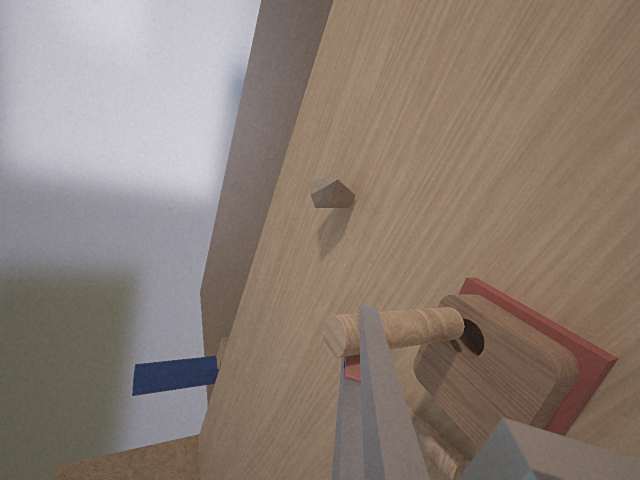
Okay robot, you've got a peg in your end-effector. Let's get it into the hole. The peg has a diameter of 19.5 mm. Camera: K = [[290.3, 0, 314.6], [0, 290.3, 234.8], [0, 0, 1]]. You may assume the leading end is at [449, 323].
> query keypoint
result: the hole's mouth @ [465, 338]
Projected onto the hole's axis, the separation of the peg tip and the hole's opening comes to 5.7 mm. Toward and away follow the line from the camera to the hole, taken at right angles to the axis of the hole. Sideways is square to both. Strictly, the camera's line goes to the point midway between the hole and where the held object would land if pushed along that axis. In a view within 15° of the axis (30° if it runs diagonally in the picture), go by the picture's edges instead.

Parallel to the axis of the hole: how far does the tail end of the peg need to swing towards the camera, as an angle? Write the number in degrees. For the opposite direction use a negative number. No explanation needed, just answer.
-1
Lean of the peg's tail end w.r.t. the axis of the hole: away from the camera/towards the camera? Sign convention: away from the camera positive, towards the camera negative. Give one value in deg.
-1
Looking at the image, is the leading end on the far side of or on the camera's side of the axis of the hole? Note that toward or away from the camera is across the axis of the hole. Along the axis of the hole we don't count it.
far side
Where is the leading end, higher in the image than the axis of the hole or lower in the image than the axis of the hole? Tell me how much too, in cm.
1.0 cm higher
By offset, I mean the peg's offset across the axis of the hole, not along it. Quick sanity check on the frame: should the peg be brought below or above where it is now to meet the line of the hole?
Below
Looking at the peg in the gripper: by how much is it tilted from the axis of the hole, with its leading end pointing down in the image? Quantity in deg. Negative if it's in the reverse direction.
-1
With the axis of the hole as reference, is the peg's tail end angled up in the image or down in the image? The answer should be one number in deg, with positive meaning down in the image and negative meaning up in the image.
1
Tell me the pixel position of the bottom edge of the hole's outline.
[471, 358]
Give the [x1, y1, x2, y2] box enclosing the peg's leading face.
[436, 307, 464, 339]
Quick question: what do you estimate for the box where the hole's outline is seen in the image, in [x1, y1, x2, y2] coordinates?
[448, 318, 484, 358]
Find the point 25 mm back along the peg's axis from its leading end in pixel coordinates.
[422, 326]
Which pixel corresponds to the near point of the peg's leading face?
[463, 321]
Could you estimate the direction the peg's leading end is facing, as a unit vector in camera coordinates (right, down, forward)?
[0.87, 0.08, 0.49]
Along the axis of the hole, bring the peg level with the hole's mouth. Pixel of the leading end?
[455, 322]
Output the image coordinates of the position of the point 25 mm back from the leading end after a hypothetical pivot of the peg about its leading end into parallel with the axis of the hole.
[421, 325]
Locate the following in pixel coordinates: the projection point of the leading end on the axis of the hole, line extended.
[459, 338]
